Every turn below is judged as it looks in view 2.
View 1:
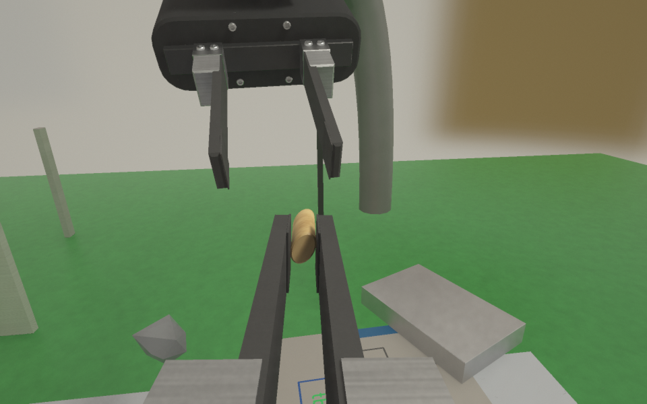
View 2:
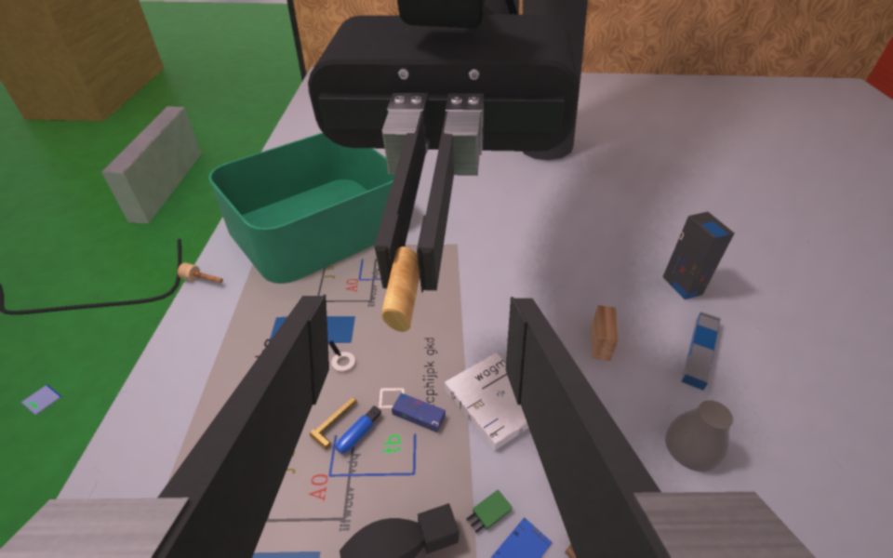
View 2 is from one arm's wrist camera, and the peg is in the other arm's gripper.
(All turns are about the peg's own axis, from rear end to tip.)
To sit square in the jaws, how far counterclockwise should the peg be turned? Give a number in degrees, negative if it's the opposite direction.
-24.8
